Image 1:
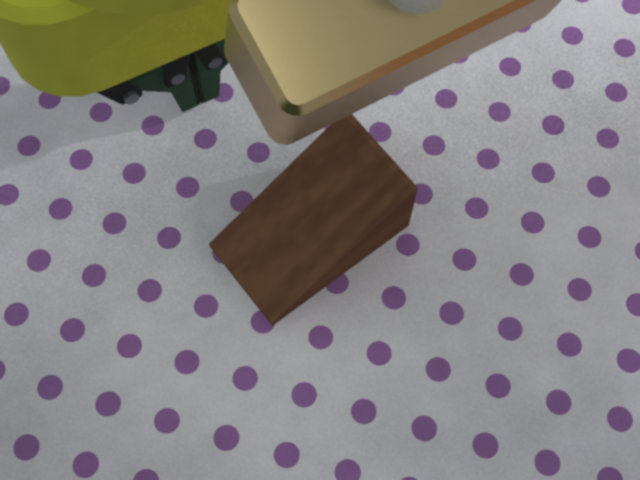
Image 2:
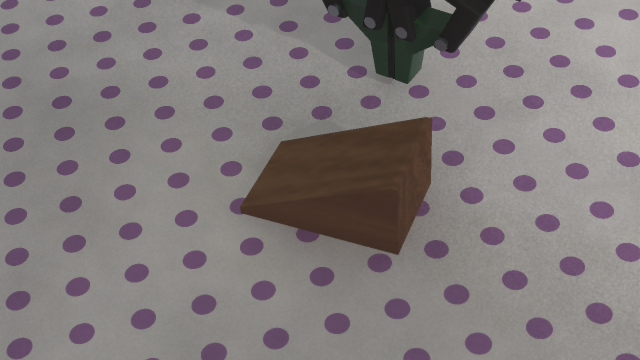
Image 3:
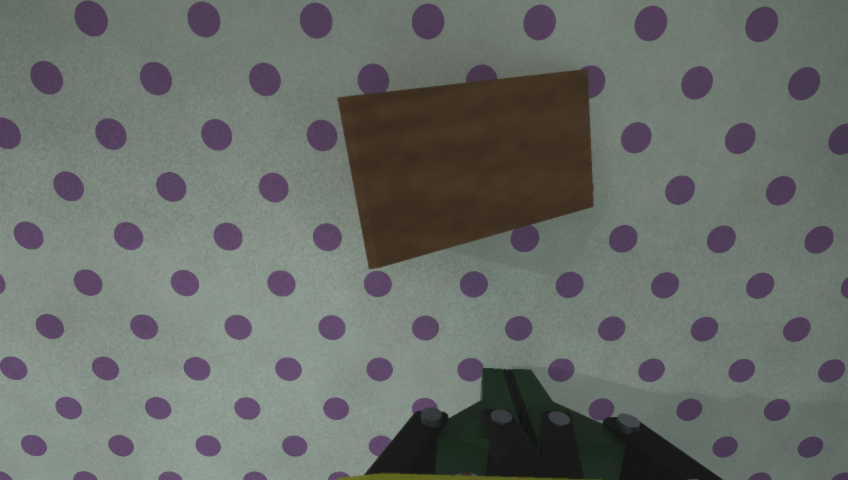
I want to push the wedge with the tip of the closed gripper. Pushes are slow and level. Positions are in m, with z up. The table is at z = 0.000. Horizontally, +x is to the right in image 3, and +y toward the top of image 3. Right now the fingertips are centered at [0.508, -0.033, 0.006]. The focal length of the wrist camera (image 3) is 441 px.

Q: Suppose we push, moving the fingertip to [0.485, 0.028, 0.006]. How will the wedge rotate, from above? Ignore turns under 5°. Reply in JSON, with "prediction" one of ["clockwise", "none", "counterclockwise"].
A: {"prediction": "clockwise"}

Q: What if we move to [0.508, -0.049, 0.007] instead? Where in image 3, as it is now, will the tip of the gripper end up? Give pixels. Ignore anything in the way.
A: [503, 437]

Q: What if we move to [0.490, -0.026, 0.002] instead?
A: [439, 355]
